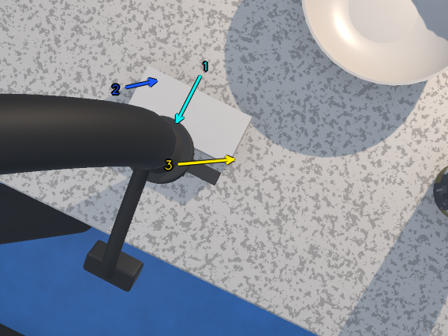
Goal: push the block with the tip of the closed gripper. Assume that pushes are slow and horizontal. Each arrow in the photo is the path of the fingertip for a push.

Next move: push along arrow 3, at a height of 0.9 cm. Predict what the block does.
It slides, and turns counterclockwise by about 10° (seen from above).
